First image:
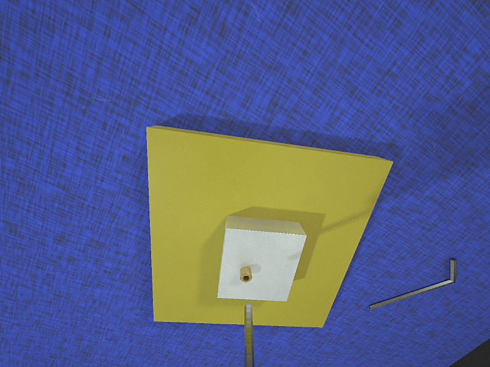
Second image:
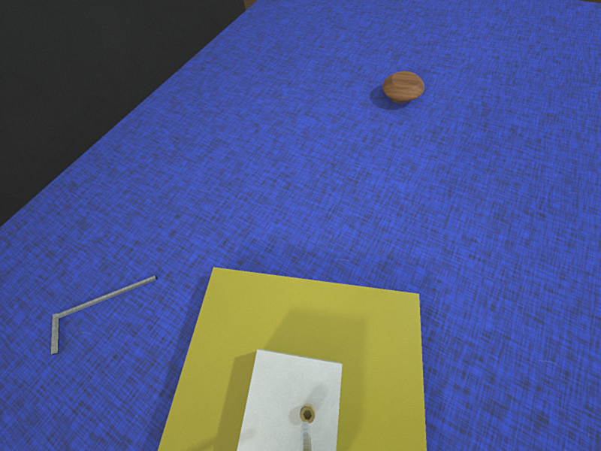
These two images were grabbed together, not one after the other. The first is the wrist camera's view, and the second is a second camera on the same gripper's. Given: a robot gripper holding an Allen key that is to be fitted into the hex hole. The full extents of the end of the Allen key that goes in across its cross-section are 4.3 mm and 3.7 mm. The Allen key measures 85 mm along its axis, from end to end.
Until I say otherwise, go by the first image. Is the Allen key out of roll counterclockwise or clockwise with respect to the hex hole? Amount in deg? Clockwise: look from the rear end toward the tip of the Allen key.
Hard to tell from this view: probably between 3 degrees counterclockwise and 33 degrees counterclockwise. A closer look or another angle would help.
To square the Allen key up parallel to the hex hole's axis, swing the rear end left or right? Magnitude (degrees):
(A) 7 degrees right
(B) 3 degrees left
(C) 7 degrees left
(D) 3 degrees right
D
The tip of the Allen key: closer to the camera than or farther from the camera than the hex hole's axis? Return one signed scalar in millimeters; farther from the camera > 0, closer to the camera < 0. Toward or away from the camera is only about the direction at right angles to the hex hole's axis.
0.1
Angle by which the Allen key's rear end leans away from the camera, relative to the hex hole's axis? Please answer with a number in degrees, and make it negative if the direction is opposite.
-8
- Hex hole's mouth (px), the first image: (246, 278)
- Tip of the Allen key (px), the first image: (248, 306)
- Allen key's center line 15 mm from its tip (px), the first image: (248, 331)
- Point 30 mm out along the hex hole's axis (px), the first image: (249, 324)
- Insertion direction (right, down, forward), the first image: [-0.06, -0.37, 0.93]
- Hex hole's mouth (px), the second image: (307, 414)
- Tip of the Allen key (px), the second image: (305, 426)
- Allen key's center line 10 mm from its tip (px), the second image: (305, 437)
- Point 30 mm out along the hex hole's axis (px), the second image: (304, 434)
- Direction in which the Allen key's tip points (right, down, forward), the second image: [0.01, 0.29, 0.96]
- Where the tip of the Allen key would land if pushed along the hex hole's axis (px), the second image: (307, 414)
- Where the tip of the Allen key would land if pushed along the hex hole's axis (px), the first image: (246, 278)
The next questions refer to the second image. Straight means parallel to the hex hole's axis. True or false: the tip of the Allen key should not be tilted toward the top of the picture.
True
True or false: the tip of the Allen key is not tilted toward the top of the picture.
False
